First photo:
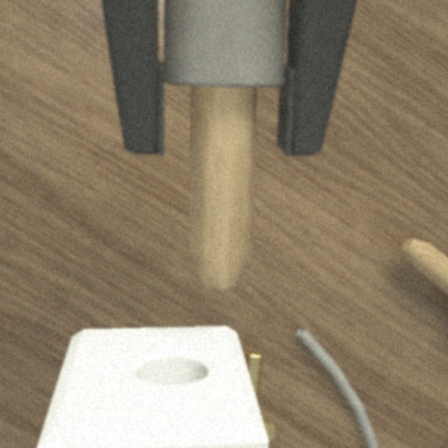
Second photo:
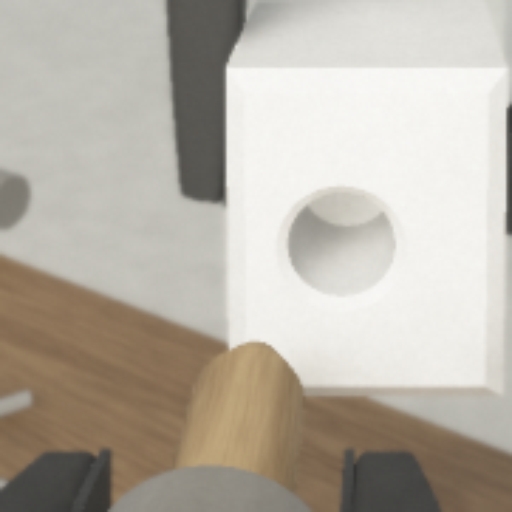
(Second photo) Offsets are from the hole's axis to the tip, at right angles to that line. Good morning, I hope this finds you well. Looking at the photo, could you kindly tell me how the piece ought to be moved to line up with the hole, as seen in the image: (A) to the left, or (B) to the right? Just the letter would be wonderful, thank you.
B

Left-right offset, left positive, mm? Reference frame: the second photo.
7.1 mm

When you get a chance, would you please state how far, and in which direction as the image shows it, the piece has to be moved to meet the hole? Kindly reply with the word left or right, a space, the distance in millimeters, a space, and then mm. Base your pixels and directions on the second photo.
right 7.1 mm

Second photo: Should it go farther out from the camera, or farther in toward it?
Farther in toward the camera, 9.2 mm.
